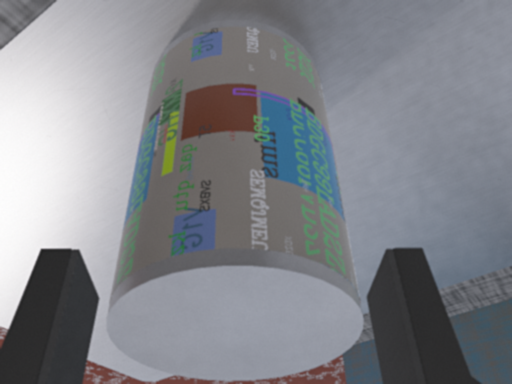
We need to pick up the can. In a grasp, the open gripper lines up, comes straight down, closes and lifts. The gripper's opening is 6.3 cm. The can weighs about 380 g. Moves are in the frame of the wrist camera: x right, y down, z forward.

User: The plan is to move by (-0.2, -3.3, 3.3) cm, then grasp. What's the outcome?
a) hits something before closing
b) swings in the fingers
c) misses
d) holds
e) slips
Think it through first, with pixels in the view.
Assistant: Open fingertips: (121, 140) and (340, 142)
Their height above the table: 6.9 cm
Way in: clear.
The fingers overlap it by 4.1 cm from their tips.
They meet a corner or a slope.
That's too steep for friction to hold.
Answer: e
